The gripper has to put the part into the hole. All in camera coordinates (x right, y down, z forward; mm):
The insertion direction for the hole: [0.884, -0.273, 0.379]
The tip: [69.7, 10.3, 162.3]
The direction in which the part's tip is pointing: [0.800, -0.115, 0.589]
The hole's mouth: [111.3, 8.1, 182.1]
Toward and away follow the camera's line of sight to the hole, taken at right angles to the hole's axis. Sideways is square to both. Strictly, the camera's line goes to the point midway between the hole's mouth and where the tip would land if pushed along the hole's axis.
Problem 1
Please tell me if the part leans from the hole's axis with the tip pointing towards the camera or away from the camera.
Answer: Away
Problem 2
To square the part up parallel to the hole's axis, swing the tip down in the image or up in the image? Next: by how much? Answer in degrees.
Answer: 3° up
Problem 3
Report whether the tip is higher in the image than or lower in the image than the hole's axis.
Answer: Higher
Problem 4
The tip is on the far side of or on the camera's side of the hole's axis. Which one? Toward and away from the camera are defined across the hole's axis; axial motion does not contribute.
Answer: Camera's side
